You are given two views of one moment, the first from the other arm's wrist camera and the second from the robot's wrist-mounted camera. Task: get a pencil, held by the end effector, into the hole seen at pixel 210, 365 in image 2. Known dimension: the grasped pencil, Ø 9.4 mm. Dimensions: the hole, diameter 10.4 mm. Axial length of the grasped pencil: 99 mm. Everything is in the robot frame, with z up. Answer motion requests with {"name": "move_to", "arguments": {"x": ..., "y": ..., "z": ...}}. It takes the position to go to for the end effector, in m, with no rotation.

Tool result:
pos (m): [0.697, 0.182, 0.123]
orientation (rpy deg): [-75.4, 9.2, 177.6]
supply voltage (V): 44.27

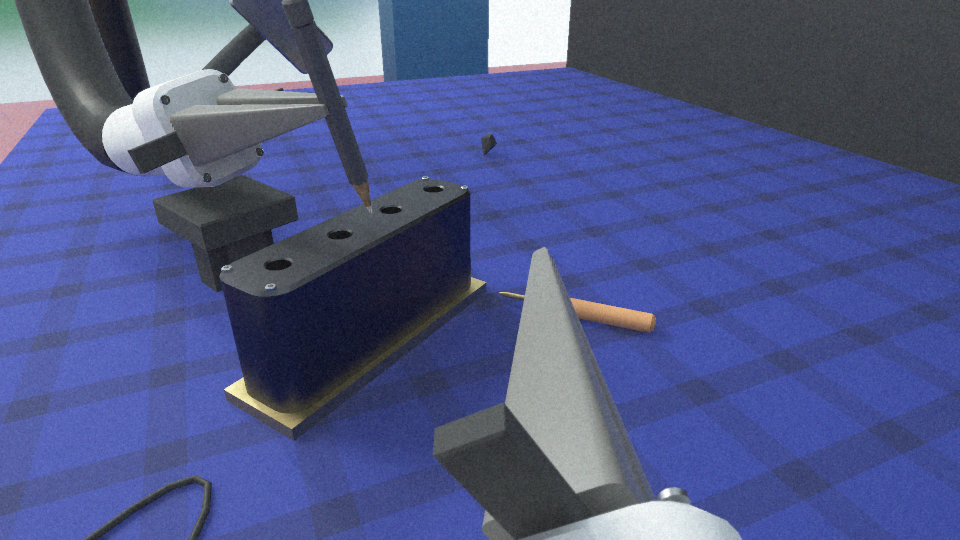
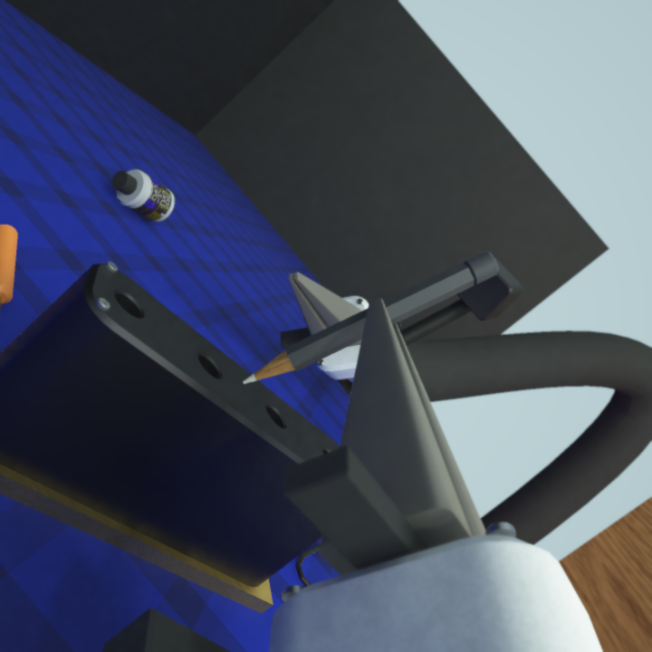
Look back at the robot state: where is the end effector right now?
[0.697, 0.182, 0.123]
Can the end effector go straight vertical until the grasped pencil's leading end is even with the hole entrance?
{"name": "move_to", "arguments": {"x": 0.697, "y": 0.182, "z": 0.120}}
